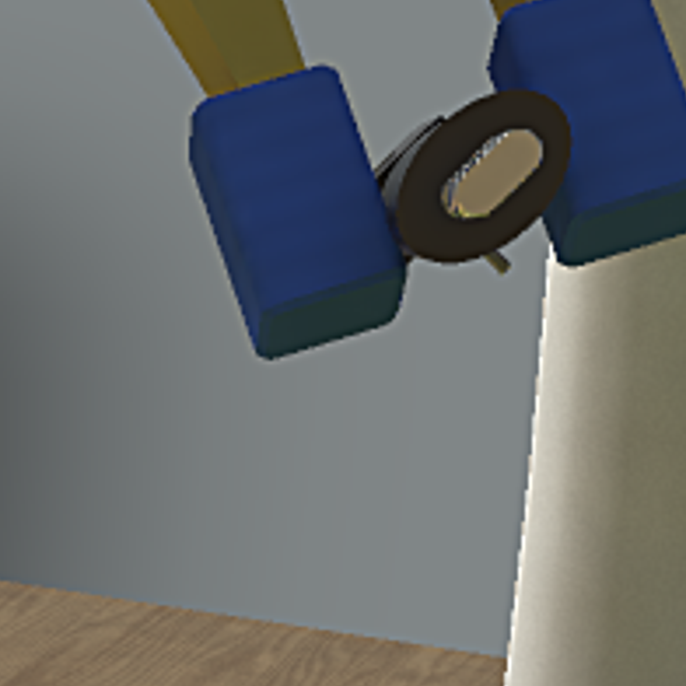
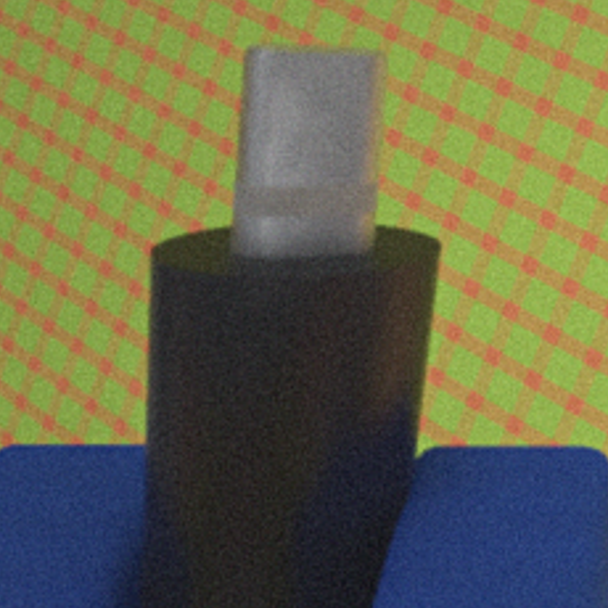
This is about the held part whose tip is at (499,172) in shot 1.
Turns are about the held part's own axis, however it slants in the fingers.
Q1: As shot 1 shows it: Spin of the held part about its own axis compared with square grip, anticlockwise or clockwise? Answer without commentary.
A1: anticlockwise
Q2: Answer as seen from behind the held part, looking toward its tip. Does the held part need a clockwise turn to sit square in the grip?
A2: no
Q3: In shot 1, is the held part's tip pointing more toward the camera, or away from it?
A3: toward
